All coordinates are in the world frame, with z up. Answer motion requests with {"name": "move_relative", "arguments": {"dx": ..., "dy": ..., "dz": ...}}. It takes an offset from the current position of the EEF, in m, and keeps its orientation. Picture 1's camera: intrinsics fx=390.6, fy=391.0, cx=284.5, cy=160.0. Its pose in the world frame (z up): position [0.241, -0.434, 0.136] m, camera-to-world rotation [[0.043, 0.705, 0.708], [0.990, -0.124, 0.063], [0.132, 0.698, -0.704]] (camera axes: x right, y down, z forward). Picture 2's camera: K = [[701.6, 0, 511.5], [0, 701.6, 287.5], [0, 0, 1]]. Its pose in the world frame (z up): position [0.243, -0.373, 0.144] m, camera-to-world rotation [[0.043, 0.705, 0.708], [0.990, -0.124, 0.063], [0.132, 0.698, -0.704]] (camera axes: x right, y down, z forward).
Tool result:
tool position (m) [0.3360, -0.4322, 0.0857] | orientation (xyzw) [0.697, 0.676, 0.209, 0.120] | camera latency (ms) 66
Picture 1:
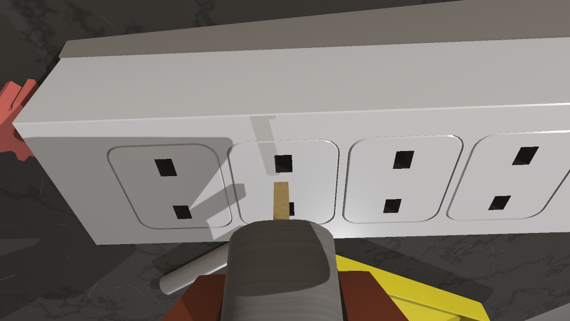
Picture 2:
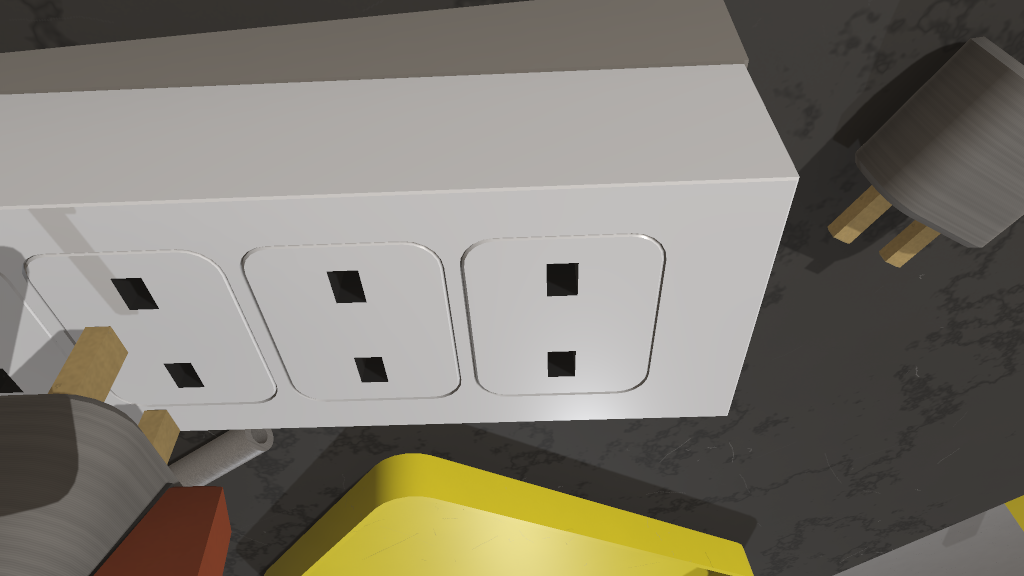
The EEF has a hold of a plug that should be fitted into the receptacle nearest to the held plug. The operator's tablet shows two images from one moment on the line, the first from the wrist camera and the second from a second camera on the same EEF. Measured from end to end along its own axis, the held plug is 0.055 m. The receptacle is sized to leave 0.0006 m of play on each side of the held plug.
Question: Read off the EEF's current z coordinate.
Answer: 0.0857

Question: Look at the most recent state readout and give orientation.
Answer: [0.697, 0.676, 0.209, 0.120]
